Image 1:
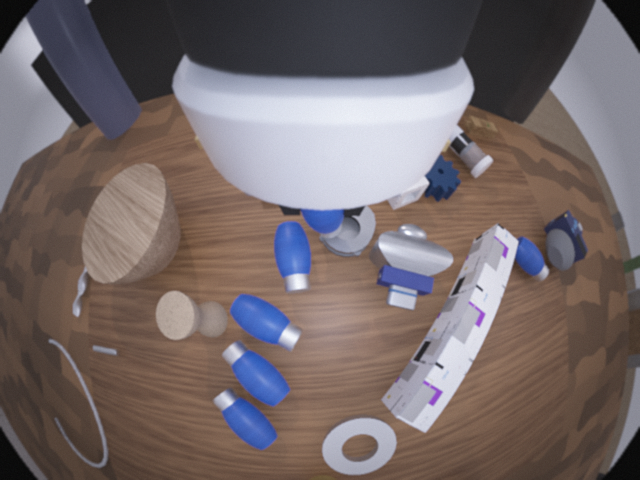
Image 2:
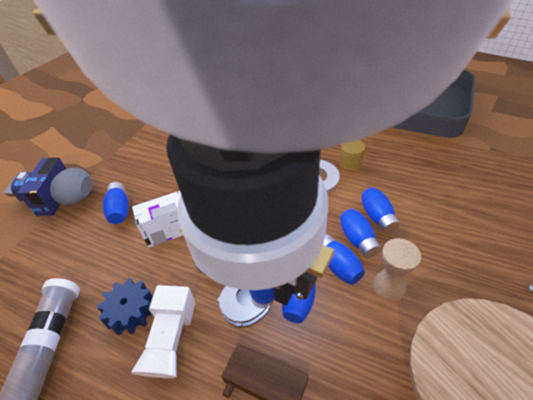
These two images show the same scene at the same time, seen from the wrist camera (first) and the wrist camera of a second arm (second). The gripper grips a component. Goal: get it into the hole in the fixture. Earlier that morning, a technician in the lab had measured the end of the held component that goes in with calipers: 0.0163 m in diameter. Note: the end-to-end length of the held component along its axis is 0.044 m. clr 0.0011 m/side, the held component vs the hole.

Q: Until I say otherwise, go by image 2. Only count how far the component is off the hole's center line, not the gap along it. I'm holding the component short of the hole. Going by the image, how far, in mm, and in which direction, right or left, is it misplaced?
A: 10 mm, right
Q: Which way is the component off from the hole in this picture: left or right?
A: right
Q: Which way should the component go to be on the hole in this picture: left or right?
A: left
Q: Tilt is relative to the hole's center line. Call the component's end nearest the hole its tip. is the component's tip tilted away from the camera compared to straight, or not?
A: yes
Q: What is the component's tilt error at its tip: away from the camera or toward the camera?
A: The tip is off by 6° away from the camera.
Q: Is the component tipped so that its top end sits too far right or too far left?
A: right
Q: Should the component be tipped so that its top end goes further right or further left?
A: left
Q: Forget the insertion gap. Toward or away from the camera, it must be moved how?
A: Away from the camera
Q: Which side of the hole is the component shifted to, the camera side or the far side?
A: The camera side, 7 mm.
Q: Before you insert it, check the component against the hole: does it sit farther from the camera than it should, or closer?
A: Closer
